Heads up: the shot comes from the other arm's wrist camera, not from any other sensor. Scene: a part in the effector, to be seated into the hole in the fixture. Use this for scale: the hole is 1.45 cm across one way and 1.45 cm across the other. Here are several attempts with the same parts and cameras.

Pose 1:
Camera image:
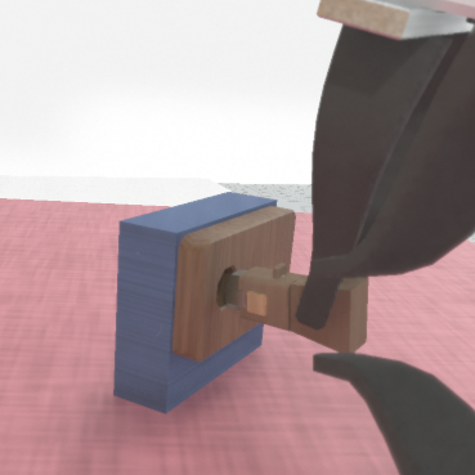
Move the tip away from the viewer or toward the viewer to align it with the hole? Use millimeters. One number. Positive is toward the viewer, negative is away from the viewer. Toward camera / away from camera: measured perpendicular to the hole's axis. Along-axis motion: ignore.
2
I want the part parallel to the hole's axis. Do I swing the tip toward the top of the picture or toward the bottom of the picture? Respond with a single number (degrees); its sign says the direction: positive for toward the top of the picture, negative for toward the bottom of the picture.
1
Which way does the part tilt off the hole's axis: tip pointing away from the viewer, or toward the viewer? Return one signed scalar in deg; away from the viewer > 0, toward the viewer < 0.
9
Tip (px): (235, 288)
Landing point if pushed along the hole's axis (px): (230, 287)
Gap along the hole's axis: 2 mm

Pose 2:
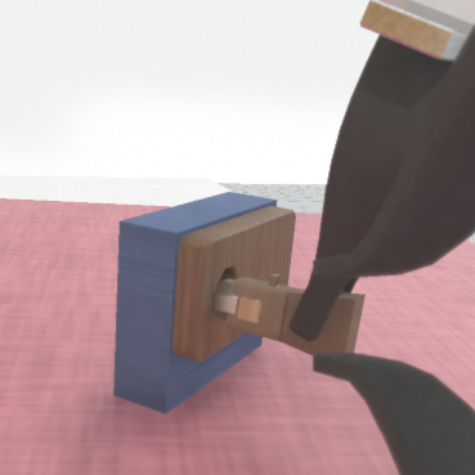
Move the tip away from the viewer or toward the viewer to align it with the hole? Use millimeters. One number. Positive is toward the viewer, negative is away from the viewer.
-4
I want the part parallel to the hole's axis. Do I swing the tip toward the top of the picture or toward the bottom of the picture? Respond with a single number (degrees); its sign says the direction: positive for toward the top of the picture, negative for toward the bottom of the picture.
0
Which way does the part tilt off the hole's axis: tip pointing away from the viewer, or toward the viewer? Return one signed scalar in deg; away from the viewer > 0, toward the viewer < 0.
-1
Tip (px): (221, 297)
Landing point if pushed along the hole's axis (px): (220, 297)
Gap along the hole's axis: 0 mm

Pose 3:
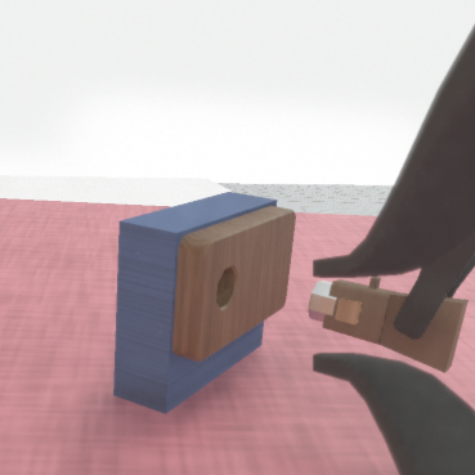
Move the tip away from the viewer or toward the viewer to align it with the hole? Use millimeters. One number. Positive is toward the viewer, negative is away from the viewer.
11
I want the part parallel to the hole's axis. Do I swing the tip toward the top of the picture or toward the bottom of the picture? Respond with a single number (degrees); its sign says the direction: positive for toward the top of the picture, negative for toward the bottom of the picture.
-1
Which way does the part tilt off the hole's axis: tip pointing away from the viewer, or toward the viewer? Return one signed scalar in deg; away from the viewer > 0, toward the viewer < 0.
-1
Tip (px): (315, 299)
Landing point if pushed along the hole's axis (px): (241, 281)
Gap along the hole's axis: 30 mm

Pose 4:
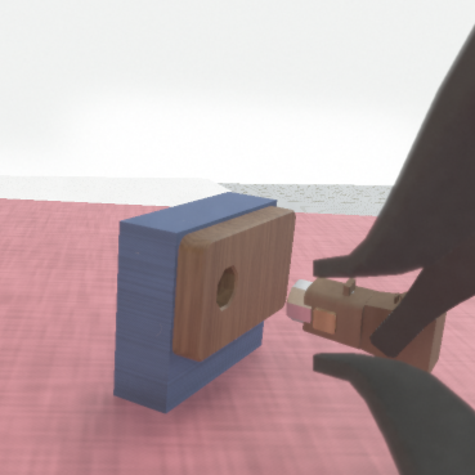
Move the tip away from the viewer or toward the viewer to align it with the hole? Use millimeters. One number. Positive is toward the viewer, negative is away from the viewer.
-1
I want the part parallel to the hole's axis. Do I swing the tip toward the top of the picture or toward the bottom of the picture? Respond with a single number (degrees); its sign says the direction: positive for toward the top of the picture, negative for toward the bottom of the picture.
-2
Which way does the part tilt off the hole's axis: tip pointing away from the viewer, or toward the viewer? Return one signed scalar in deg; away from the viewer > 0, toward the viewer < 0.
2
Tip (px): (294, 299)
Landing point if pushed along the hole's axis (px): (227, 283)
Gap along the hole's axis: 27 mm

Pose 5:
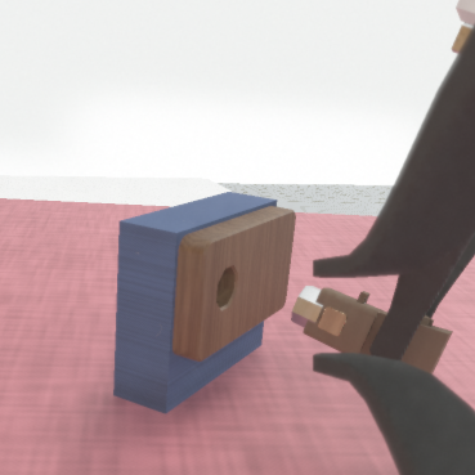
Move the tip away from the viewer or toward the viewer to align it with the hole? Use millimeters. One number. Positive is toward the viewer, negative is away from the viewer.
3
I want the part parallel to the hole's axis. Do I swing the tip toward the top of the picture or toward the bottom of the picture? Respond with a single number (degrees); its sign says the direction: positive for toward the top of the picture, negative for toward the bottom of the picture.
-11
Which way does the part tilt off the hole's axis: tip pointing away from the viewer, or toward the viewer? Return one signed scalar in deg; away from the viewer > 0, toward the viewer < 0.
-4
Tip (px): (300, 302)
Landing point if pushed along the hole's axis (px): (231, 286)
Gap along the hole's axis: 28 mm

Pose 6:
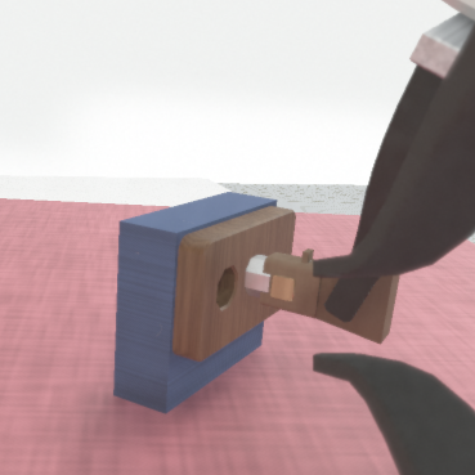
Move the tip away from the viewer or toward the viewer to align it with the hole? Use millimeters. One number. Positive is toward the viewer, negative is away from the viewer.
-4
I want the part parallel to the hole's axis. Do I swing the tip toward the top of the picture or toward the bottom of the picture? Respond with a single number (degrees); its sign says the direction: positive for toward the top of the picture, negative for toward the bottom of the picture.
0
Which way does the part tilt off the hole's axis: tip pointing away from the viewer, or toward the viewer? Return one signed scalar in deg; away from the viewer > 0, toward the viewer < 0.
-3
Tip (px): (252, 274)
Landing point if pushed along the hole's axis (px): (227, 268)
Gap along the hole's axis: 10 mm

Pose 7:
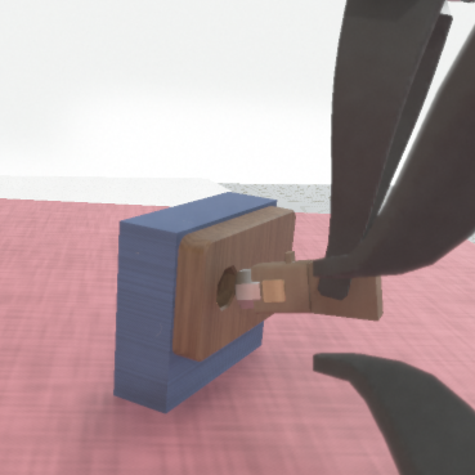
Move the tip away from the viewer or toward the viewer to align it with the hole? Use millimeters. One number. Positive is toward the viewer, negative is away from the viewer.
3
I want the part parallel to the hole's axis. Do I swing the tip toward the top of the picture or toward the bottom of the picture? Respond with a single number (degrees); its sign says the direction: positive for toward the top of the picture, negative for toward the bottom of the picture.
15
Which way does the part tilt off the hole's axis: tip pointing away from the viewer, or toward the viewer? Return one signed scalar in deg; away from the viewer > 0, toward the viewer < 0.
-4
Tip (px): (241, 288)
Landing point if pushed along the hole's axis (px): (231, 286)
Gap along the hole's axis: 4 mm

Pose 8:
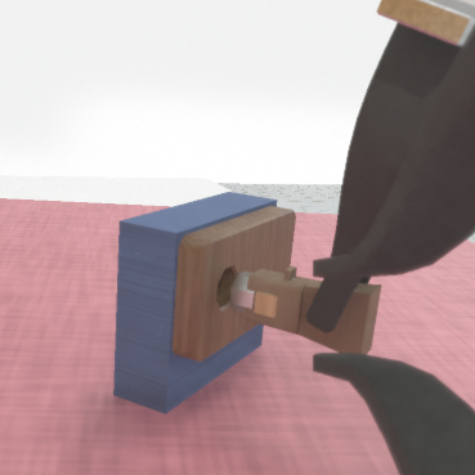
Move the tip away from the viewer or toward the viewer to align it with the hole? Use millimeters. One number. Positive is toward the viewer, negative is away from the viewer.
0
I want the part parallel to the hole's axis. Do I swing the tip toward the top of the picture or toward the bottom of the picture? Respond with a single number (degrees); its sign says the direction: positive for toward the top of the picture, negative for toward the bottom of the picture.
0
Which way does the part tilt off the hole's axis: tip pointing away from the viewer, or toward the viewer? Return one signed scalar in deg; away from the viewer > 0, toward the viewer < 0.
0
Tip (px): (238, 290)
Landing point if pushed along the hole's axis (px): (227, 287)
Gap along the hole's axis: 4 mm
